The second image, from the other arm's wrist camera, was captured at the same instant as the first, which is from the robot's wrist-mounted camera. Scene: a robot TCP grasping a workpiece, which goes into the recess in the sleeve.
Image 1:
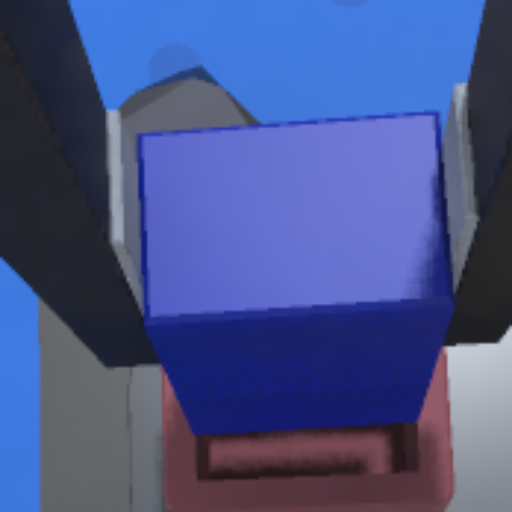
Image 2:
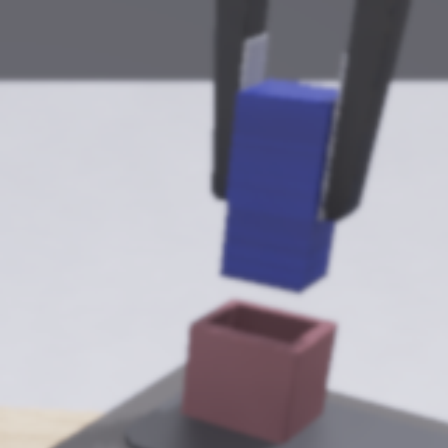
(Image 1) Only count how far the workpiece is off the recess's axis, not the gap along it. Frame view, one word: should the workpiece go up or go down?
down
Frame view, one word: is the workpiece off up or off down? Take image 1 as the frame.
up
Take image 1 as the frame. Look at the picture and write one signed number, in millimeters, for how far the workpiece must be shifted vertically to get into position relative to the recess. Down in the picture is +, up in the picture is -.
+1.9 mm
